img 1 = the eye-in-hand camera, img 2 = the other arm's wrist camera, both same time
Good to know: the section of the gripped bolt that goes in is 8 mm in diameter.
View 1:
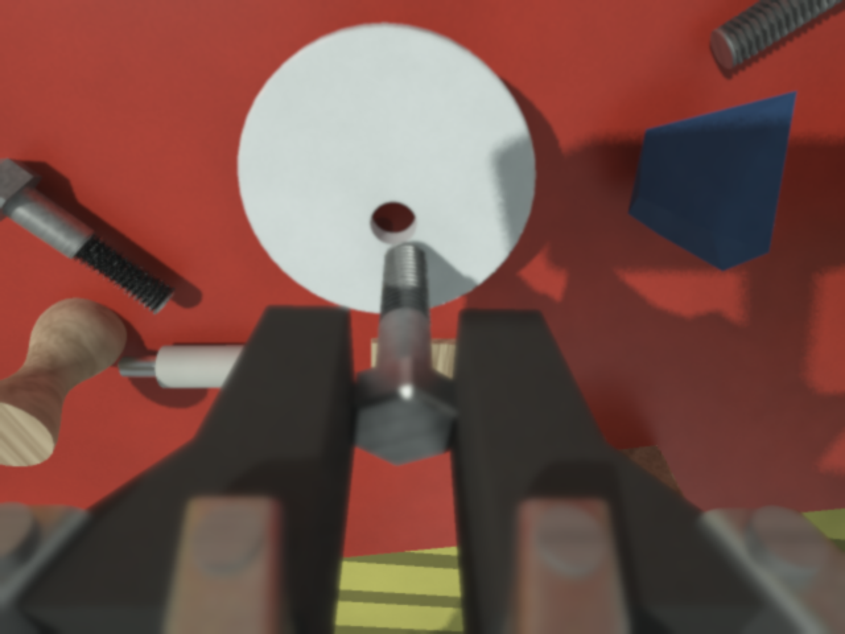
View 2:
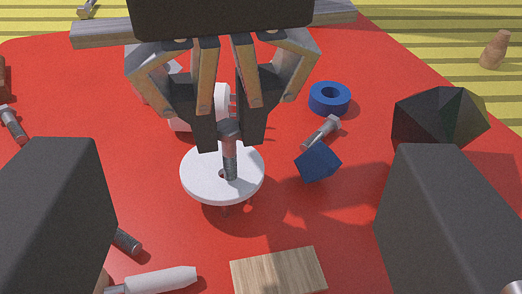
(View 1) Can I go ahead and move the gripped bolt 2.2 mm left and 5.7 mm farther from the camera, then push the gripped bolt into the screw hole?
Not yet. That move goes the wrong way. Shift the gripped bolt 2.2 mm left and 5.7 mm closer to the camera. Then push it straight in.
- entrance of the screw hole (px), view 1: (393, 223)
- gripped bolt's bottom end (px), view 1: (405, 259)
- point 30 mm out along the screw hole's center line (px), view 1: (390, 321)
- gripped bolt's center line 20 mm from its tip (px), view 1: (404, 328)
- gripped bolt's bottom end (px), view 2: (230, 176)
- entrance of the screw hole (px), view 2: (225, 173)
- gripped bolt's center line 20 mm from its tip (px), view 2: (229, 153)
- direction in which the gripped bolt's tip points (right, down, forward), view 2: [-0.03, 0.69, 0.72]
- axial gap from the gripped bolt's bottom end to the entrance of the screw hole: 2.8 mm
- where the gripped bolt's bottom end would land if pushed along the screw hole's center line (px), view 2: (230, 179)
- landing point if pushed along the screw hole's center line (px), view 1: (405, 252)
